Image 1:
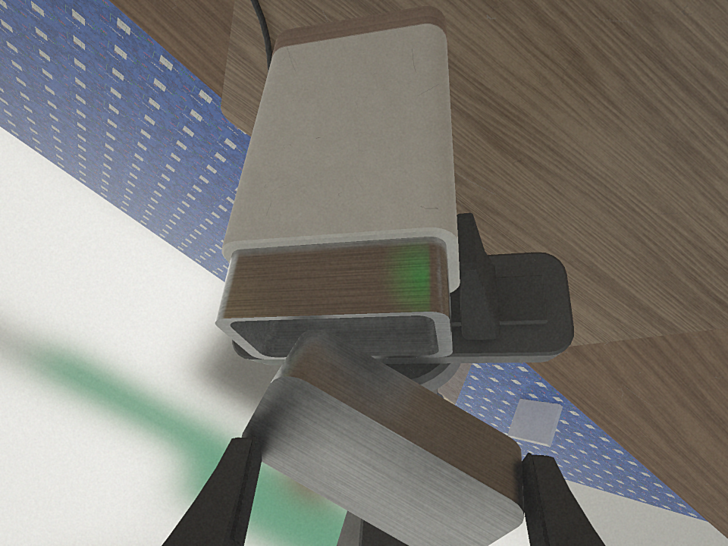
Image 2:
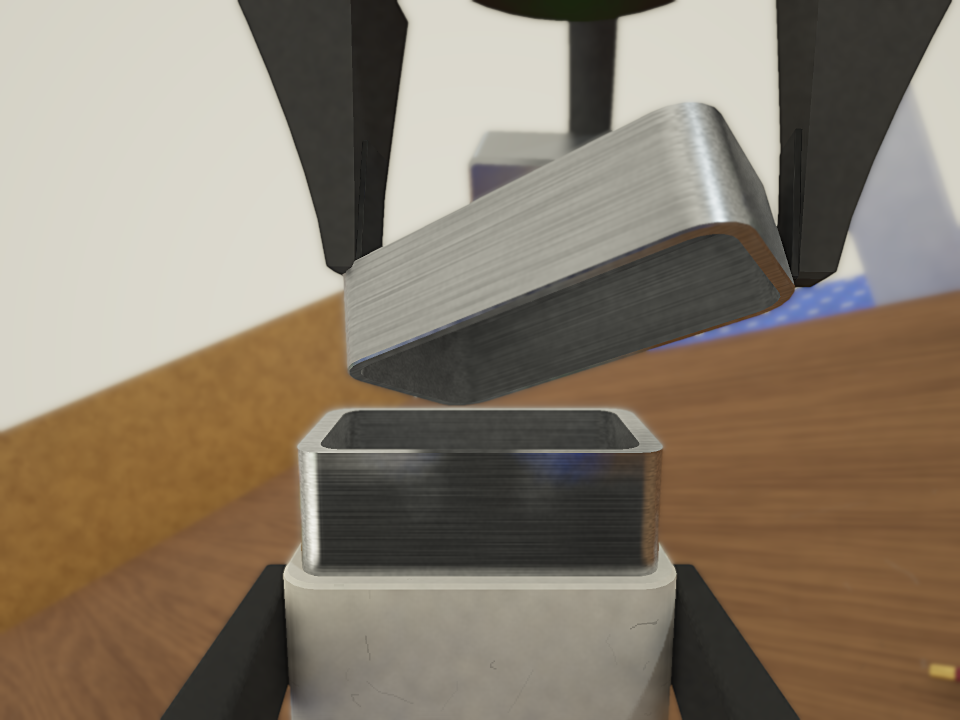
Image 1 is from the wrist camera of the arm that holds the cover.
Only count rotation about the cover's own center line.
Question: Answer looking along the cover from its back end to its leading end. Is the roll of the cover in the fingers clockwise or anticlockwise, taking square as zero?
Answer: clockwise

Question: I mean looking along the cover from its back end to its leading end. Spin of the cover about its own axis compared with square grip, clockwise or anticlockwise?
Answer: clockwise

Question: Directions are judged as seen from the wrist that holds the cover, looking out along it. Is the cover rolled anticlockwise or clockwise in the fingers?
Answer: clockwise
